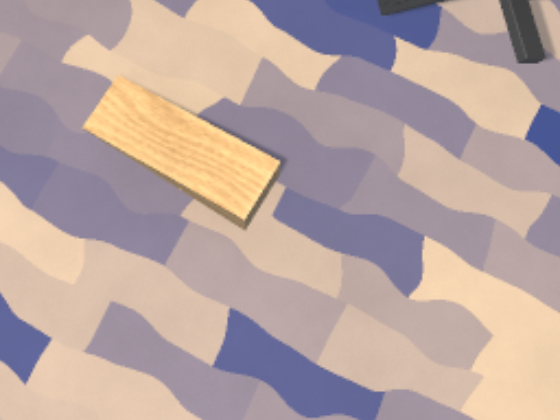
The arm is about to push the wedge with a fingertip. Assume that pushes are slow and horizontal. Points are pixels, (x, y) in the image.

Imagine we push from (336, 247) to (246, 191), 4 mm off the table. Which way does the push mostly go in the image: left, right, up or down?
left

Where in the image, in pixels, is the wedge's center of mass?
(202, 161)

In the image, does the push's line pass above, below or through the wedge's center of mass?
Through it

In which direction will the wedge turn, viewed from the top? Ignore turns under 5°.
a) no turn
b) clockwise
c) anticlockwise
a
